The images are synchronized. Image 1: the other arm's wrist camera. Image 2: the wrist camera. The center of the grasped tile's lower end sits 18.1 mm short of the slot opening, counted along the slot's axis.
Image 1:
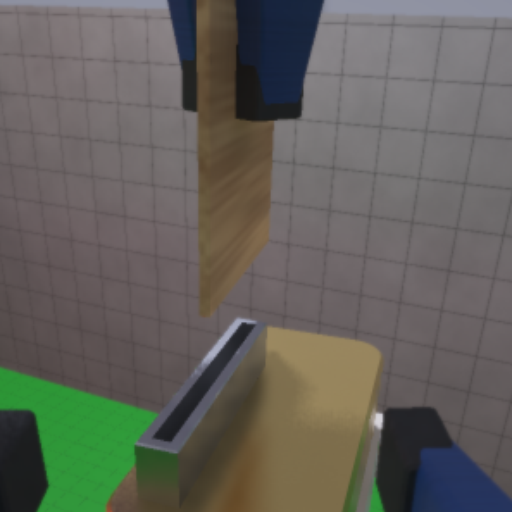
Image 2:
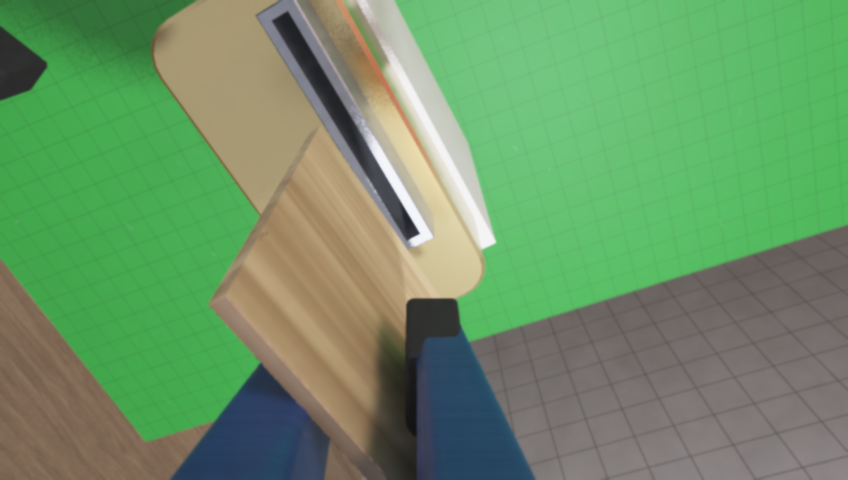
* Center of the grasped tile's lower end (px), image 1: [239, 273]
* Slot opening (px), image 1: [212, 371]
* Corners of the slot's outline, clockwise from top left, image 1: [242, 322], [256, 324], [170, 442], [151, 438]
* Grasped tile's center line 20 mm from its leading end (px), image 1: [241, 194]
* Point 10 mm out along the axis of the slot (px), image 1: [212, 333]
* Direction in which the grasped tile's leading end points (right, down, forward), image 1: [-0.04, 0.89, 0.45]
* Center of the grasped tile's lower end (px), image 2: [393, 239]
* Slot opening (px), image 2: [352, 136]
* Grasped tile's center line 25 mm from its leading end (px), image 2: [388, 300]
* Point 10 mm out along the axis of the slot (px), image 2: [348, 149]
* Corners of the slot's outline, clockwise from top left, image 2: [271, 20], [287, 10], [421, 234], [406, 241]
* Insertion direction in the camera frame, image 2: [-0.01, -0.44, 0.90]
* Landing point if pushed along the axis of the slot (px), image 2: [396, 206]
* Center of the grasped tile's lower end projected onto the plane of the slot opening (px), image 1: [238, 336]
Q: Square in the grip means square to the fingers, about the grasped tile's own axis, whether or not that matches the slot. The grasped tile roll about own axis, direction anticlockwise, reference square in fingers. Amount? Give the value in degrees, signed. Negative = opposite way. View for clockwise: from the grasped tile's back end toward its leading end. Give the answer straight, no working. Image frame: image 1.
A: 31.1
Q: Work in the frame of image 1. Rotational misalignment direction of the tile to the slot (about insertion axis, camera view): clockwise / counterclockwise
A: counterclockwise
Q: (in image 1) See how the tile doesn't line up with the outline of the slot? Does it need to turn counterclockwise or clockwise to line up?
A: clockwise
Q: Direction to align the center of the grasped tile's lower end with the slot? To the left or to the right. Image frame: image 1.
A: Left
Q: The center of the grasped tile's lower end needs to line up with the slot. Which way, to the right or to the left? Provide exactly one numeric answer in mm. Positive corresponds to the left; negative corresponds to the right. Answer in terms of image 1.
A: 6.2
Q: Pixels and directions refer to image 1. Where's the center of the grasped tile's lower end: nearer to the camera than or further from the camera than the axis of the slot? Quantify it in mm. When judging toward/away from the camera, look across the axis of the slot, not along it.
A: 19.1 mm further
